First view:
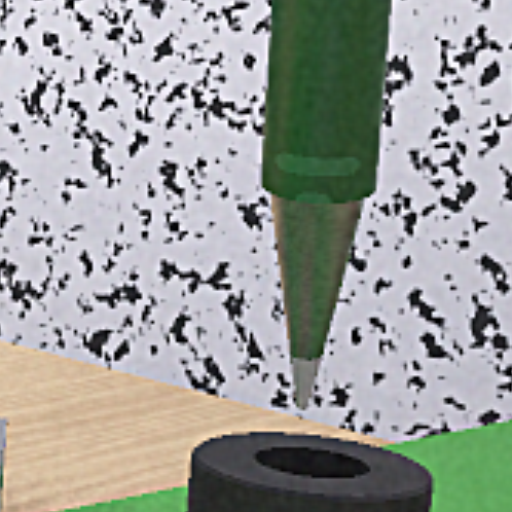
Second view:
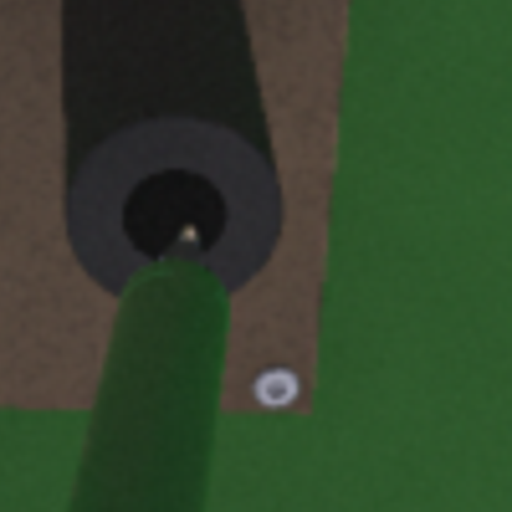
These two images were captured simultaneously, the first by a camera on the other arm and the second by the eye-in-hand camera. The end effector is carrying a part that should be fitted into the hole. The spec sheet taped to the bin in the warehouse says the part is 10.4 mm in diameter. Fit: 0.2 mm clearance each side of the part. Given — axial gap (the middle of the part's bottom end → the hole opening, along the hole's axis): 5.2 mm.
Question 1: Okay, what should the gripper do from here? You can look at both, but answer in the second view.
Tilt the part's back end 6° right and 10° to the far side, pivoting on its leading end. Shift the part 1.3 mm left and 0.6 mm to the far side. Then guide it straight in.
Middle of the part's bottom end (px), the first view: (302, 407)
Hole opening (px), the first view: (311, 462)
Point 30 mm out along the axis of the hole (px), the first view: (343, 155)
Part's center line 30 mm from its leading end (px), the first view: (323, 110)
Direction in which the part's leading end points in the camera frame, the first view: [0.04, 0.93, 0.37]
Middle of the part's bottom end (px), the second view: (189, 233)
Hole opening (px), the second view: (174, 216)
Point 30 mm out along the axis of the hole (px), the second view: (191, 364)
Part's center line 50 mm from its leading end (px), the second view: (152, 429)
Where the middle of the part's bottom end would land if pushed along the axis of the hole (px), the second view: (186, 210)
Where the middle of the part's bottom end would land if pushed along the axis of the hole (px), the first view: (296, 459)

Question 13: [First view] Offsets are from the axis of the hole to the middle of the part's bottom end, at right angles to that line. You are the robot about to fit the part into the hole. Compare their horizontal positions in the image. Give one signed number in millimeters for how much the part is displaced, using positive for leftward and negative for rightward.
+1.4 mm

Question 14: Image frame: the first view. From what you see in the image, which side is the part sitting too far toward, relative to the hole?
The left

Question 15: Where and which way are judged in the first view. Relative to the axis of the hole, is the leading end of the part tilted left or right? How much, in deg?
Right, 1°
